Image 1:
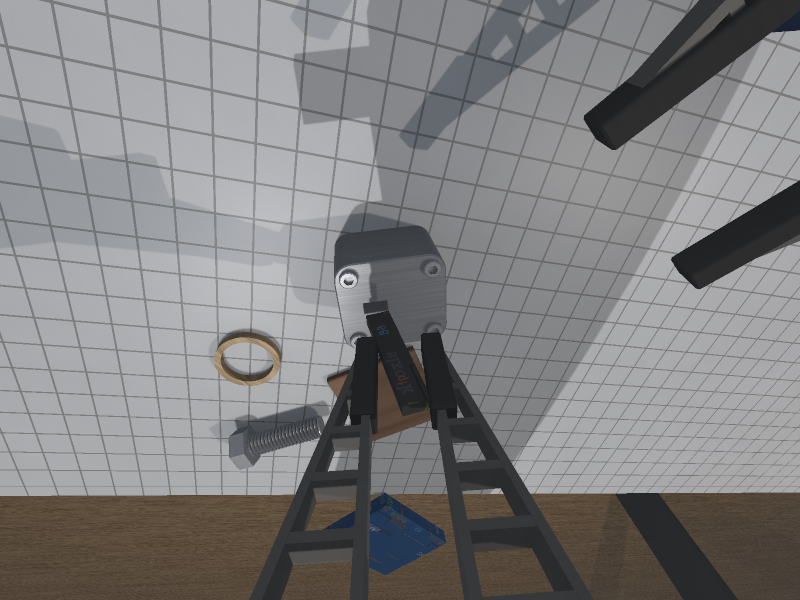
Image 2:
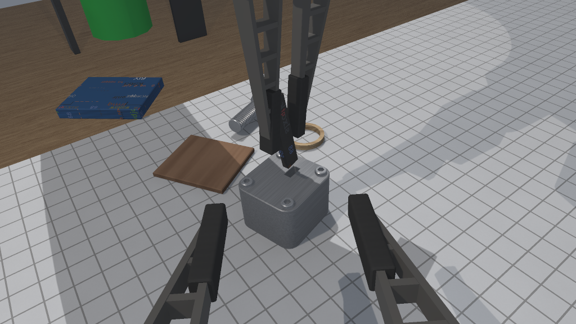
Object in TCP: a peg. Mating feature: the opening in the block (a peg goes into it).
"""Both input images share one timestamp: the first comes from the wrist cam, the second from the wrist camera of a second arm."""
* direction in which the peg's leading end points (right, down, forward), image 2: [0.17, 0.70, 0.69]
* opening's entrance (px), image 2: (292, 171)
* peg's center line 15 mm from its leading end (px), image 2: (285, 143)
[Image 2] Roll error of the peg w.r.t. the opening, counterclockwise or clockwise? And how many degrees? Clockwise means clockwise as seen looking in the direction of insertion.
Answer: clockwise, 1°
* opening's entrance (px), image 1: (375, 307)
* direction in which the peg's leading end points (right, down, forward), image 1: [-0.29, -0.53, 0.80]
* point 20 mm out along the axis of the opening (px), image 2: (290, 143)
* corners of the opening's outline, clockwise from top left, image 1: (363, 303), (387, 300), (388, 310), (364, 313)
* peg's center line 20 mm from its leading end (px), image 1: (392, 351)
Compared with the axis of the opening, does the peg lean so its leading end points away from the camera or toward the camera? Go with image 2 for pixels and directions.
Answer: away
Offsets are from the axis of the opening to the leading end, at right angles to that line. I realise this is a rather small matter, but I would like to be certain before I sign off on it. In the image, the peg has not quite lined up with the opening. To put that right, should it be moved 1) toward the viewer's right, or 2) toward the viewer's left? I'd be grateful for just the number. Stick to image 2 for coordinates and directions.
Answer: 1
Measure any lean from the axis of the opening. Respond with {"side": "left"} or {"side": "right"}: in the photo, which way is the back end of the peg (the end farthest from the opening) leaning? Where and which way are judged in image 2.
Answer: {"side": "left"}
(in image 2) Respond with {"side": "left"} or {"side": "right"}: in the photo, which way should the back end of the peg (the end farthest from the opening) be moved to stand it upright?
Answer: {"side": "right"}
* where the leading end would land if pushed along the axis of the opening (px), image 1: (376, 308)
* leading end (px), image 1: (377, 317)
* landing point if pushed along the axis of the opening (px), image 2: (290, 171)
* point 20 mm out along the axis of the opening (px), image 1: (380, 338)
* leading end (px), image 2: (290, 162)
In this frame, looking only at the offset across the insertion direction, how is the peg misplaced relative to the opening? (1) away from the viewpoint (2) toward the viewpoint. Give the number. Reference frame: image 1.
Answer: 1
